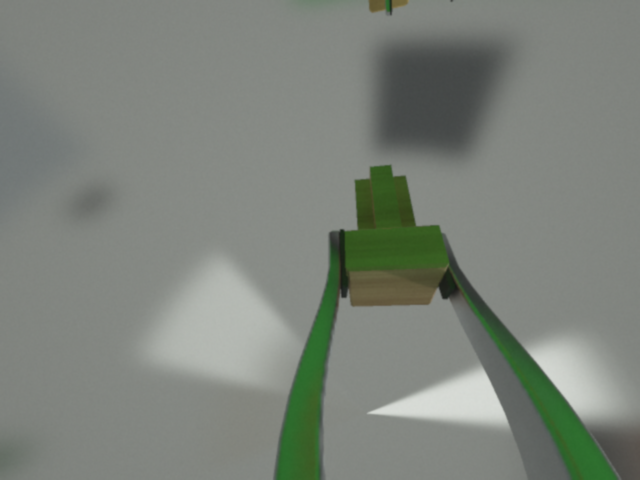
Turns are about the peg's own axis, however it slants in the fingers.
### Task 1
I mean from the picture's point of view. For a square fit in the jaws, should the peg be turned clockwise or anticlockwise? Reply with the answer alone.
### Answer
Clockwise
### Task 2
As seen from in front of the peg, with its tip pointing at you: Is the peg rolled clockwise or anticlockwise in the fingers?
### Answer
Clockwise
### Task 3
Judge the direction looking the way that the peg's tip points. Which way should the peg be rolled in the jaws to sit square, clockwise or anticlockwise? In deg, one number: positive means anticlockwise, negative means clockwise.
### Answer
-8.4
